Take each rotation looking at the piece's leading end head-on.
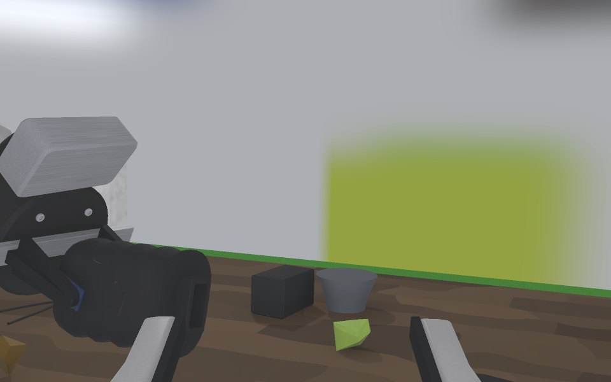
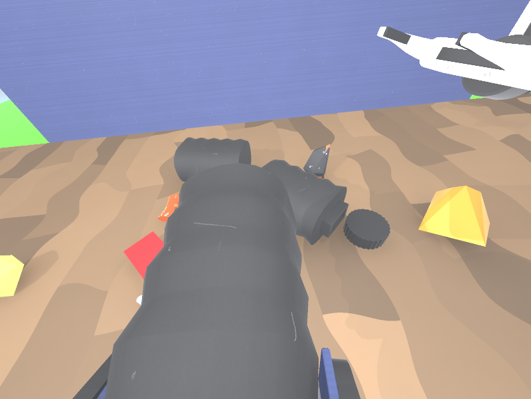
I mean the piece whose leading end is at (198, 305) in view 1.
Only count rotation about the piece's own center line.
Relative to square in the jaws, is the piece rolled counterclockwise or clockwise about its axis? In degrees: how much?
Clockwise, 12.9°
